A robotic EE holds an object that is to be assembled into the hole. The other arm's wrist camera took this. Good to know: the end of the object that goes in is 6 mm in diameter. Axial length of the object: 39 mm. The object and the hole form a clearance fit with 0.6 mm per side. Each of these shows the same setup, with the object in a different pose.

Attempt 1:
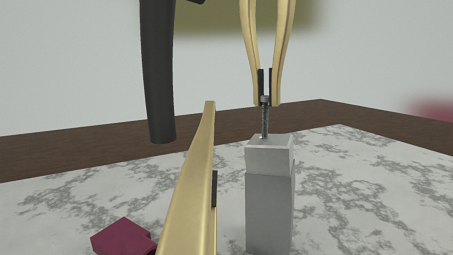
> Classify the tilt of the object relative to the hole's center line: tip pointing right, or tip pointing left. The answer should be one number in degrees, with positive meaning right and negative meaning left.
-5
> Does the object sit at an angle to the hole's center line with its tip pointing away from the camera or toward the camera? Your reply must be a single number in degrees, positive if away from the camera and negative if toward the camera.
4

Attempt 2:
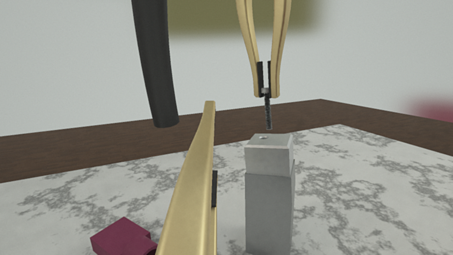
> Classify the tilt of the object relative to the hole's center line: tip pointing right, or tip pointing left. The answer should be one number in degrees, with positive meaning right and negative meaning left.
1
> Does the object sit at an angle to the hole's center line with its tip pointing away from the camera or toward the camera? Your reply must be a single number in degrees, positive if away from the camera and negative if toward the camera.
-4

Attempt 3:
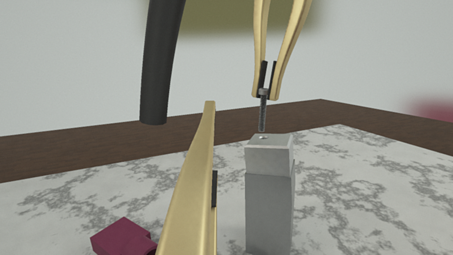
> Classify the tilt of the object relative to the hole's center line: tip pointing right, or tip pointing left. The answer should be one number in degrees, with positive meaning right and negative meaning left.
-7
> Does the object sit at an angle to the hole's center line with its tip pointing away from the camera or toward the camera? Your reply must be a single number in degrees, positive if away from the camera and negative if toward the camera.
5

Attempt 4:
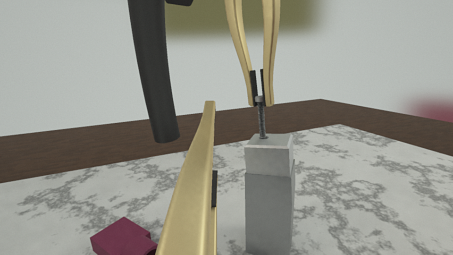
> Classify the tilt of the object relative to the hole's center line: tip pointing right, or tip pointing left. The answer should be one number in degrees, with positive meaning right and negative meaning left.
0
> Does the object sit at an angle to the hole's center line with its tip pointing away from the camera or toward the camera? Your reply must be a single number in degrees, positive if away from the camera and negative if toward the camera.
0

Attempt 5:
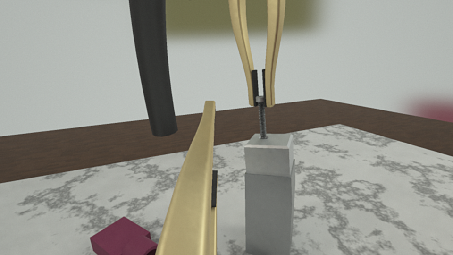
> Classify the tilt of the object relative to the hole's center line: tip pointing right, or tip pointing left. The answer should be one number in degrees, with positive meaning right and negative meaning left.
0
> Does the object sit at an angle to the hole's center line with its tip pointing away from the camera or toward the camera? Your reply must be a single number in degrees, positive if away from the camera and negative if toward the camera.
0

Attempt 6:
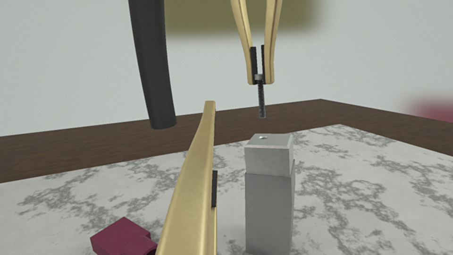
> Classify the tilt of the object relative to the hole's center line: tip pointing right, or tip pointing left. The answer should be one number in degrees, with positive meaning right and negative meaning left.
0
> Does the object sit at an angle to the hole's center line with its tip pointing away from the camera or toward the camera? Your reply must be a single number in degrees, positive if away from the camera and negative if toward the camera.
0

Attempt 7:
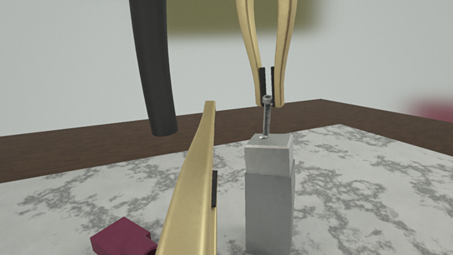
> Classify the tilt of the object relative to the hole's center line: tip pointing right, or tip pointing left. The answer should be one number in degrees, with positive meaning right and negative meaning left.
-5
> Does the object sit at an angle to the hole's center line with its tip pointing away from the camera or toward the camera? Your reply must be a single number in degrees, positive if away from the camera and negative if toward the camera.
20

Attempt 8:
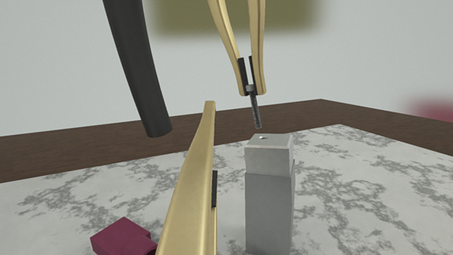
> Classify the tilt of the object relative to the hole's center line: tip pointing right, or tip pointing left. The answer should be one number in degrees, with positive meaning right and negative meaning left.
6
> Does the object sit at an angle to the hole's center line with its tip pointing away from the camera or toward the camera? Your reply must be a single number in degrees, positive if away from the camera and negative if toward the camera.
4
